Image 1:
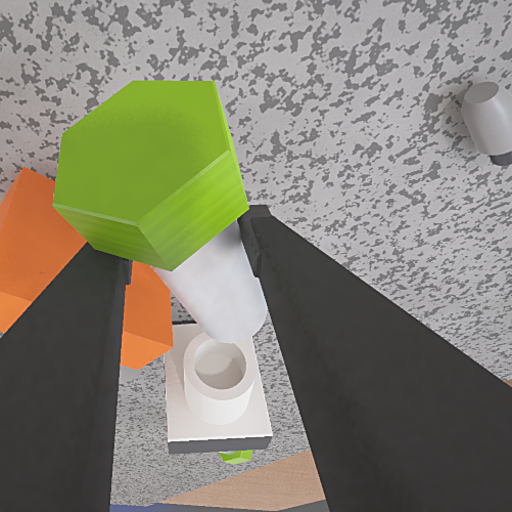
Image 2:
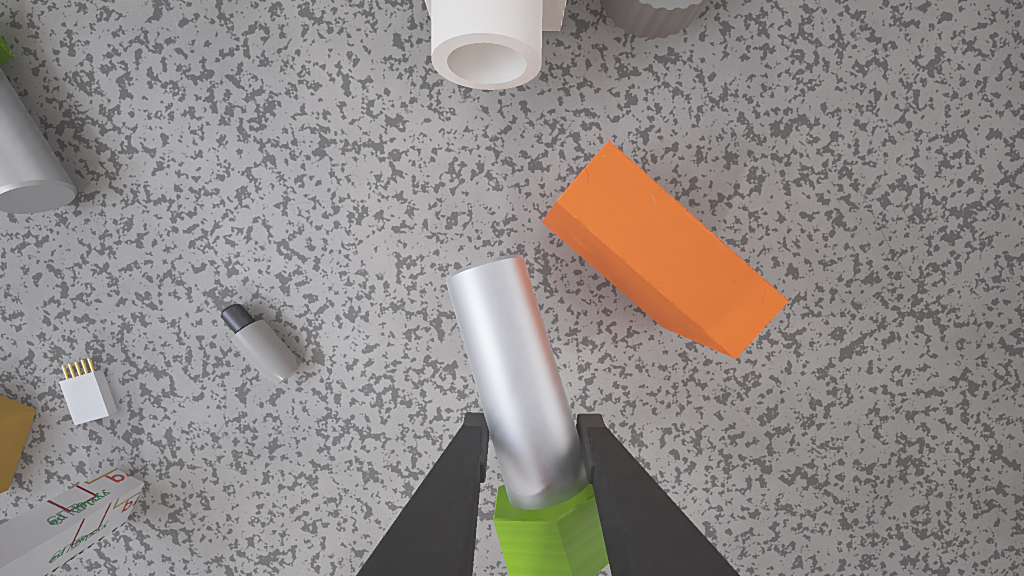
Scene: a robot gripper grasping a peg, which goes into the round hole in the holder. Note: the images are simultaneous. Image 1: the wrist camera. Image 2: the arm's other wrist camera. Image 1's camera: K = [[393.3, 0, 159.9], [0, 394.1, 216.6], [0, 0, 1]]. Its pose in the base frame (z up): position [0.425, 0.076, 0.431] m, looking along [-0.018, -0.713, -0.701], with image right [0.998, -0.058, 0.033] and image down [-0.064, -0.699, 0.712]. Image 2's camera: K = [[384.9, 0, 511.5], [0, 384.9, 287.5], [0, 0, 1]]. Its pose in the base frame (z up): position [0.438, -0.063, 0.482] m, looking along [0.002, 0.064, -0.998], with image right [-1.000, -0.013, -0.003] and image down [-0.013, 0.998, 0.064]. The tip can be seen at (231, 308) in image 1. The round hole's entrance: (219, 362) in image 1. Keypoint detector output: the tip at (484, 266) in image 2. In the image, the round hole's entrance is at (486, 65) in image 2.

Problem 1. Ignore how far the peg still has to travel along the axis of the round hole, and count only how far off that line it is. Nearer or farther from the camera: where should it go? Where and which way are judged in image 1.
farther

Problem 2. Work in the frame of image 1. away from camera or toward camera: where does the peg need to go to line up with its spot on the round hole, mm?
away from camera, 10 mm

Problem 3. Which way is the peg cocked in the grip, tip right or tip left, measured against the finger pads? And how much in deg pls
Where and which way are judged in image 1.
right, 17.5 degrees

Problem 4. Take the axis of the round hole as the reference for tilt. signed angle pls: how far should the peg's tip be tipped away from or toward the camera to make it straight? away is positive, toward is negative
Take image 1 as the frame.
-12.4°

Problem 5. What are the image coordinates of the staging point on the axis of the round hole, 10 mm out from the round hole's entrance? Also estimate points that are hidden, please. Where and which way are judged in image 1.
(220, 354)

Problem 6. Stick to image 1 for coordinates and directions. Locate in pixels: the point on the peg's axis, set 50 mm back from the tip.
(196, 247)

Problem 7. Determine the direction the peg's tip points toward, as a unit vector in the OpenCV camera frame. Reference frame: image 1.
[0.35, 0.54, 0.76]

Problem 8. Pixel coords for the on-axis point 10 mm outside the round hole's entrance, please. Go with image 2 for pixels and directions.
(486, 93)

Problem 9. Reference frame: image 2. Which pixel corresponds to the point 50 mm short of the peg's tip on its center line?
(526, 406)

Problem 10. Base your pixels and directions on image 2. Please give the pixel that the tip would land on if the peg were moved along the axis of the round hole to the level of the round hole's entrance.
(485, 49)

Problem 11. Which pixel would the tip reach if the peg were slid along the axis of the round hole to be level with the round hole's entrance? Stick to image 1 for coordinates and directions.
(221, 382)
